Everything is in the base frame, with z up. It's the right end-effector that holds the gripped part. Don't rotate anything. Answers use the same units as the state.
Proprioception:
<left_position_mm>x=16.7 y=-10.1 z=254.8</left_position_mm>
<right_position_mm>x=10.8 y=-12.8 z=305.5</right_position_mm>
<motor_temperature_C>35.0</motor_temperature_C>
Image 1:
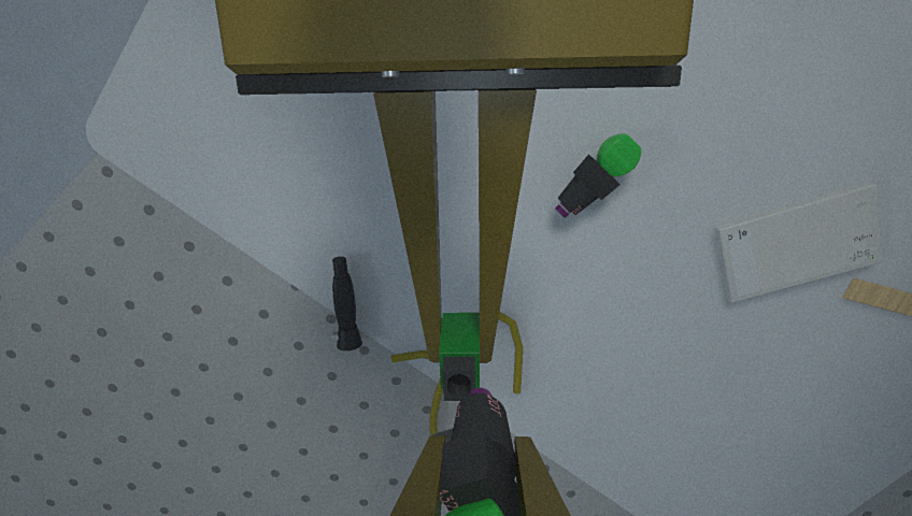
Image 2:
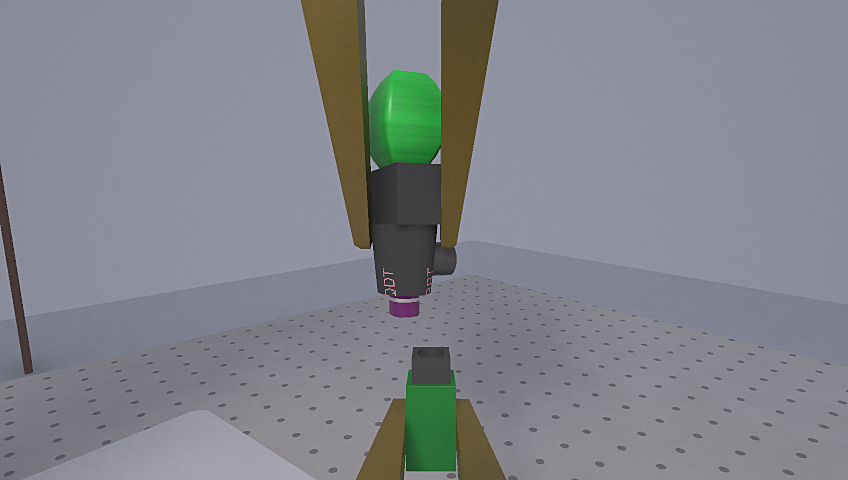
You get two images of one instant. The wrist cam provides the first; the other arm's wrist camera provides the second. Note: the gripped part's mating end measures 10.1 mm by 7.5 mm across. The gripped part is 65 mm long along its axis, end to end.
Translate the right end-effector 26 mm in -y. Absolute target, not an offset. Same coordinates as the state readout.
x=10.8 y=-38.8 z=305.5
